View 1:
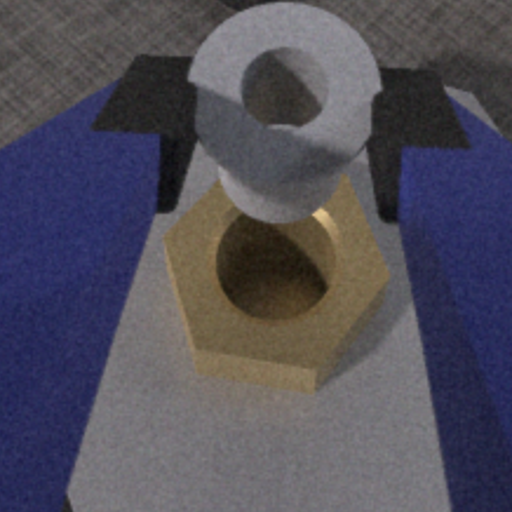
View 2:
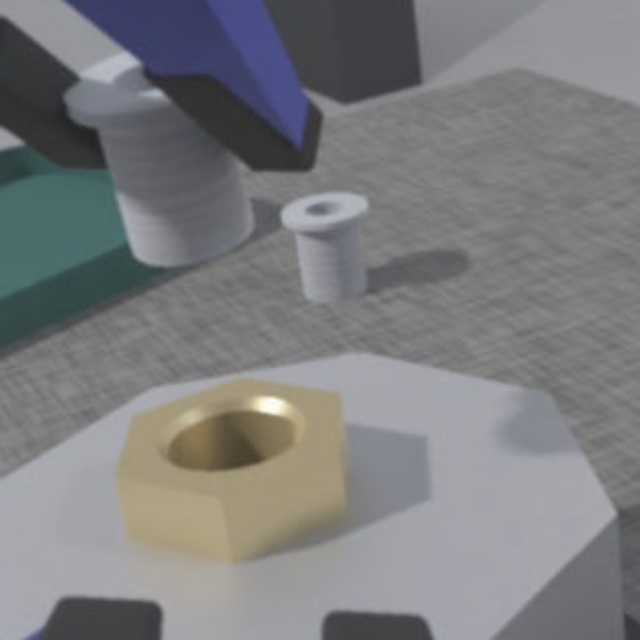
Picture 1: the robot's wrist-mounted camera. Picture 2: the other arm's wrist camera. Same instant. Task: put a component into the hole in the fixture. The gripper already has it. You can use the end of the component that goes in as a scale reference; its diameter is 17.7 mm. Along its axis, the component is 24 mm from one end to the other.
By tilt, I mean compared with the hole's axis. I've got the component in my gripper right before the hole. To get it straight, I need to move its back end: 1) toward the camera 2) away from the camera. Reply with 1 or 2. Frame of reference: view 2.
2
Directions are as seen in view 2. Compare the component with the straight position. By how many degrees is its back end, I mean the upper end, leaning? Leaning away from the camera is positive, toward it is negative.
-6°
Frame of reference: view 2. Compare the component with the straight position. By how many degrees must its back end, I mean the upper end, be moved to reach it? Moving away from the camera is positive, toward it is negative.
+6°
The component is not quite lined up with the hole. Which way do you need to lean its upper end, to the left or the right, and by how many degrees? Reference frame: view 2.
To the right, 4°
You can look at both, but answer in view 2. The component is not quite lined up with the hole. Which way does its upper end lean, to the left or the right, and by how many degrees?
To the left, 4°
